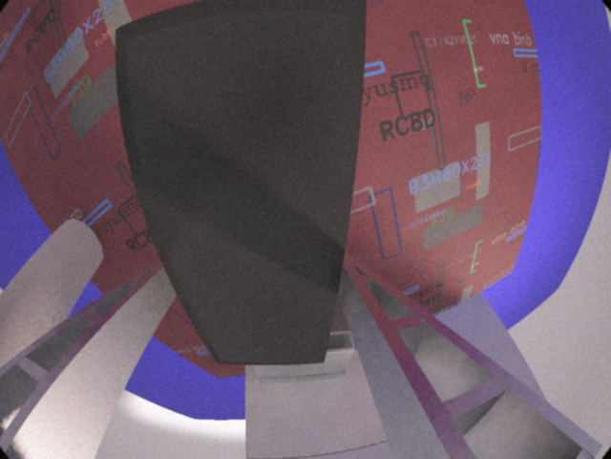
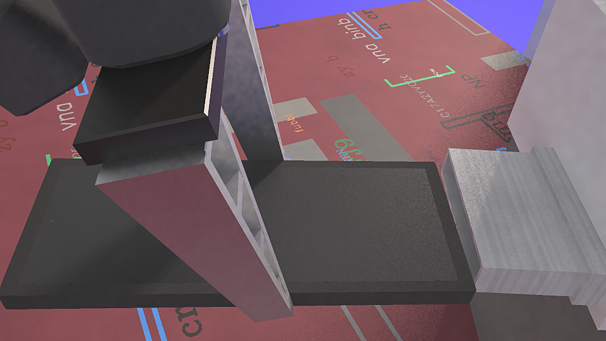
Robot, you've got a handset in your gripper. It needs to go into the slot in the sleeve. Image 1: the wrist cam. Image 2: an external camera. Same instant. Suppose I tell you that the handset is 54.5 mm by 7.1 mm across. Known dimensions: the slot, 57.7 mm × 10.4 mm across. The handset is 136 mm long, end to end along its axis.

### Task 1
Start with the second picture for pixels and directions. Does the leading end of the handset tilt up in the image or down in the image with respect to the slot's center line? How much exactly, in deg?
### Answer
Up, 3°

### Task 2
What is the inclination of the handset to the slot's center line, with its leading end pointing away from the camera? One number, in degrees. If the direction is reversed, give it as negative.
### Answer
2

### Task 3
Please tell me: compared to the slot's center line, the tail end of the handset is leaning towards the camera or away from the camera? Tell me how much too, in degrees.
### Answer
Towards, 2°

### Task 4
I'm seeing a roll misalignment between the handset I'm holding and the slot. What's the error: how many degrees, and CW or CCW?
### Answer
2° CW

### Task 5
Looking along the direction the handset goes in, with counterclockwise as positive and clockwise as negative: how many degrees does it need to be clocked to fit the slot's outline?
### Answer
2°

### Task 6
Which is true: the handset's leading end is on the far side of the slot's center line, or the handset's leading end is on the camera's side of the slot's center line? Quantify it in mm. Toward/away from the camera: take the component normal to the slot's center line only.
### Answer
Camera's side, 24 mm

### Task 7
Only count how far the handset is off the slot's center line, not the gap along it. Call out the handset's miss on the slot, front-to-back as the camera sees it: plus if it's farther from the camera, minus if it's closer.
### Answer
-24 mm
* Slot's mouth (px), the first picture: (303, 343)
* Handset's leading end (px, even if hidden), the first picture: (269, 359)
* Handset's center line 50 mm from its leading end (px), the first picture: (256, 299)
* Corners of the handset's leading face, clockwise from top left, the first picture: (220, 353), (321, 352), (322, 362), (218, 362)
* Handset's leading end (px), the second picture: (452, 226)
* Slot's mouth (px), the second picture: (459, 213)
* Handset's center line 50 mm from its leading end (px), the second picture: (302, 226)
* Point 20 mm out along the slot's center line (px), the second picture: (406, 210)
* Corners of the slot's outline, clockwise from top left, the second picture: (448, 153), (480, 266), (472, 285), (442, 172)
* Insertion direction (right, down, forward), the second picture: [1.00, 0.05, 0.03]
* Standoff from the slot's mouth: 10 mm
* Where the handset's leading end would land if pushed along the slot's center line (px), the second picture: (482, 227)
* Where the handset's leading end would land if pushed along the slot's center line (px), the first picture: (270, 367)
